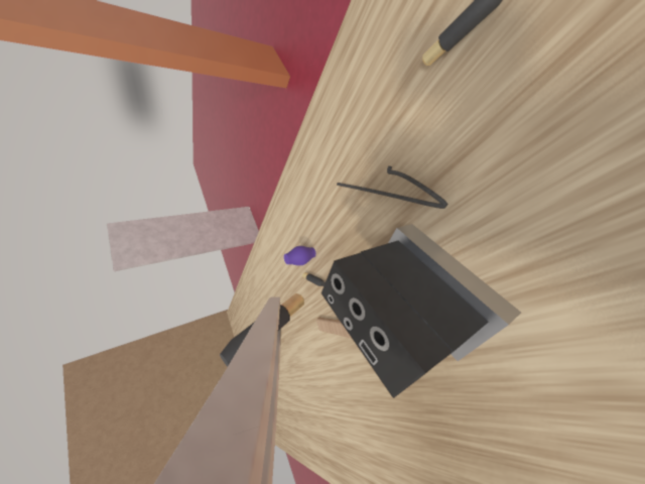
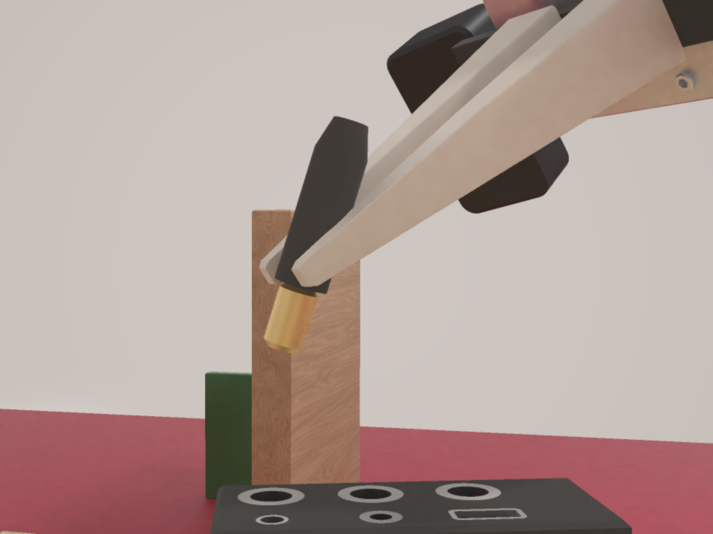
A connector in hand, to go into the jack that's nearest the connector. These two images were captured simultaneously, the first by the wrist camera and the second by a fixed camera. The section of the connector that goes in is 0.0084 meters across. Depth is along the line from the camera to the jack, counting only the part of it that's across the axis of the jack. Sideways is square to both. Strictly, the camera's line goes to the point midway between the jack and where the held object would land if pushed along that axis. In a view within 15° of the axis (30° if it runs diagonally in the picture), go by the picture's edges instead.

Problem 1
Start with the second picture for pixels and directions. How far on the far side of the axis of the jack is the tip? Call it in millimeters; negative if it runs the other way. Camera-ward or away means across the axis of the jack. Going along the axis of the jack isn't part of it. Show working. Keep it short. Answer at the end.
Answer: The second picture: tip at [281, 348], jack at [271, 496]
The first picture: tip at [300, 298], jack at [337, 283]
Let g be the gap along the axis, d the offset away from the second picture's camera, and s the offset to the right in the second picture
s ≈ 2.1 mm
In the second picture it looks 30.2 mm out along the axis: 0.97 g + 0.25 d = 30.2
In the first picture it looks 23.1 mm out along the axis: 0.83 g - 0.49 d - 0.26 s = 23.1
Solving: g = 30.3 mm, d = 3.1 mm
So: 3.1
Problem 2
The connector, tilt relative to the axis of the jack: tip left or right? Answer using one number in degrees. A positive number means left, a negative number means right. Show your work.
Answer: Tip at [281, 348]
30 mm back along its center line: [323, 212]
If it were straight, that would be at [281, 206]
The difference has a component of 41.6 px right
At about 4.78 px/mm, that's 41.6 / 4.78 = 8.7 mm
Its tail end leans asin(8.7 / 30) = 17° that way, so its tip points left
So: 17
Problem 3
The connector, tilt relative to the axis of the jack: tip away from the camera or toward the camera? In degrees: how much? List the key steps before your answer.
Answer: If it were straight, the connector would be seen about 84° from end-on
It's seen about 81° from end-on
Its tail end leans 84 - 81 = 3° toward the camera, so its tip points away from the camera
So: away, 3°
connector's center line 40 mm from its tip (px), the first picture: [242, 345]
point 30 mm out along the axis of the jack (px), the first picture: [298, 298]
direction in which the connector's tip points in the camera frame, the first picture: [0.65, -0.41, 0.64]
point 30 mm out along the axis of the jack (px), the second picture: [271, 352]
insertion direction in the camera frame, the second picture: [0.00, 1.00, 0.02]
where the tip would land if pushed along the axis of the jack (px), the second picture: [281, 492]
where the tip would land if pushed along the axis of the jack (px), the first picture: [340, 283]
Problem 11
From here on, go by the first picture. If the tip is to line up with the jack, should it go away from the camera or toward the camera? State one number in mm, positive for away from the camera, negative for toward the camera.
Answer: 3.7
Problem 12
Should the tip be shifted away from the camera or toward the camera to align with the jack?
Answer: away
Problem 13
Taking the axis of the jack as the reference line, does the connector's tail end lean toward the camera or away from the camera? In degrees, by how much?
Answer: toward, 5°
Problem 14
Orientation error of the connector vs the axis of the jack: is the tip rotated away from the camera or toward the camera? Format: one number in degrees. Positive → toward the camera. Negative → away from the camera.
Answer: -5
